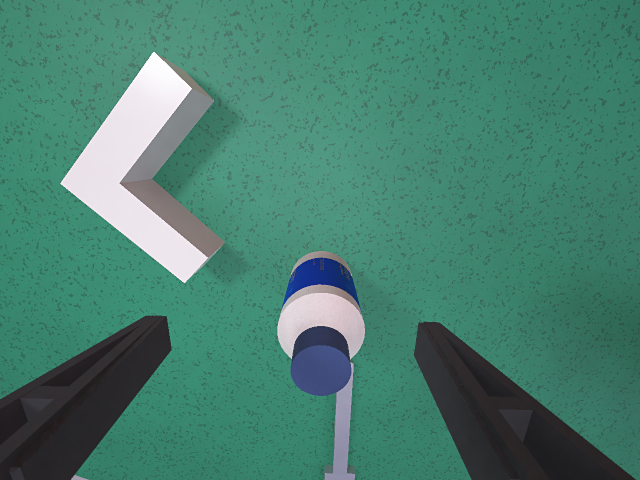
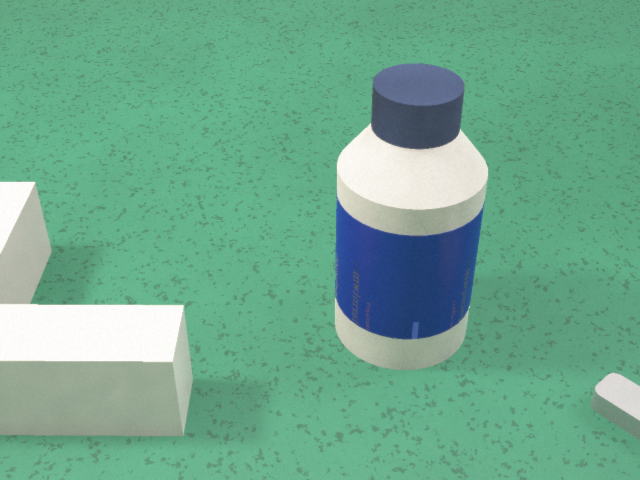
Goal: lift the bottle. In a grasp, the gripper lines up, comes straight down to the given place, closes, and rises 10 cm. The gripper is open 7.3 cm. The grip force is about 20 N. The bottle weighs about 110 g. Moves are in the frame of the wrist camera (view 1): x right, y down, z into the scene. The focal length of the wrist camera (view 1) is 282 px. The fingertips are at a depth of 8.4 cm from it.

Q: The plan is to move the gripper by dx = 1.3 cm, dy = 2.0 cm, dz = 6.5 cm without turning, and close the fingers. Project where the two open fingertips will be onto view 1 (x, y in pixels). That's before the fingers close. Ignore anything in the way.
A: (259, 329) and (398, 333)

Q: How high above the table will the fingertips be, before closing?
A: 7.7 cm

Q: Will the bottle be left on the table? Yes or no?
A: No

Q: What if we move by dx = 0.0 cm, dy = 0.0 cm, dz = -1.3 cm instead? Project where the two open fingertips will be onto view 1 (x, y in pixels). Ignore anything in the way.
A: (141, 350) and (433, 357)

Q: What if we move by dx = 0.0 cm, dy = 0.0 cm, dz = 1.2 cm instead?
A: (188, 321) and (403, 326)

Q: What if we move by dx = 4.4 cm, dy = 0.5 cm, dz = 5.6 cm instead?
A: (319, 304) and (466, 308)

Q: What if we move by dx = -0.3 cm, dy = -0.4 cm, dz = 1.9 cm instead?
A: (188, 305) and (389, 310)

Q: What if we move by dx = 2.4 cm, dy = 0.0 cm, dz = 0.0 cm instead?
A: (251, 332) and (496, 338)

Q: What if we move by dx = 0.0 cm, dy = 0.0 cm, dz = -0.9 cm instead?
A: (152, 343) and (426, 350)

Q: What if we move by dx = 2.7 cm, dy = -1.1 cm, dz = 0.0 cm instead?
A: (259, 295) and (504, 300)
